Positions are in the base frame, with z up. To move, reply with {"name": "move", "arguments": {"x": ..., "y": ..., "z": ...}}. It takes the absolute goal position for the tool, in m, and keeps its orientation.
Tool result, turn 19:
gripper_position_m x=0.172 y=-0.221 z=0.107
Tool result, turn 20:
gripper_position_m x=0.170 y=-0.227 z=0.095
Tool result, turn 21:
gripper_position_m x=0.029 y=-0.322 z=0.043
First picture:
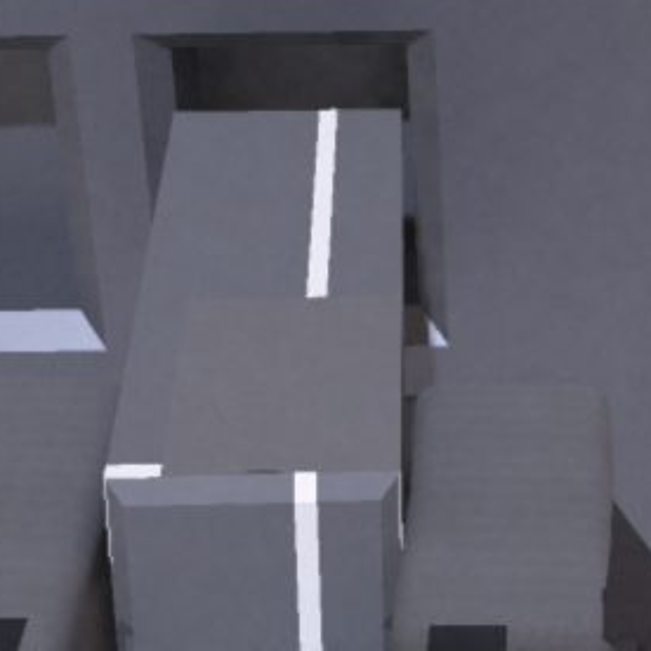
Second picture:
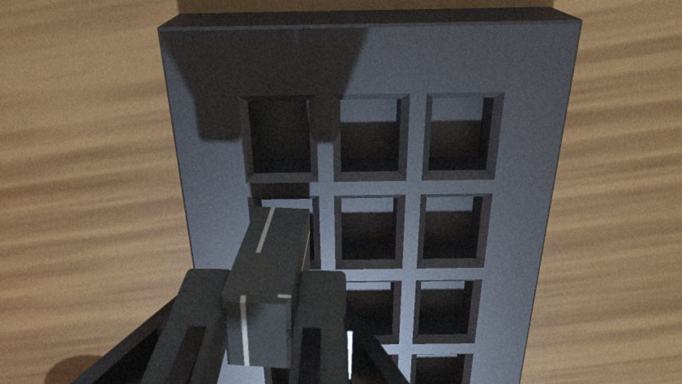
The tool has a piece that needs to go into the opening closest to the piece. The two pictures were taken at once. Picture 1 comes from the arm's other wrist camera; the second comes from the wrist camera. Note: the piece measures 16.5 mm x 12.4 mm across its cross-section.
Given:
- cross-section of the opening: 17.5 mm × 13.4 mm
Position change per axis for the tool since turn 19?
x=-0.143 y=-0.101 z=-0.064

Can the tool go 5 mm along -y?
{"name": "move", "arguments": {"x": 0.029, "y": -0.327, "z": 0.043}}

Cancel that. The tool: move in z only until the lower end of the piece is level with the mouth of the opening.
{"name": "move", "arguments": {"x": 0.029, "y": -0.322, "z": 0.041}}
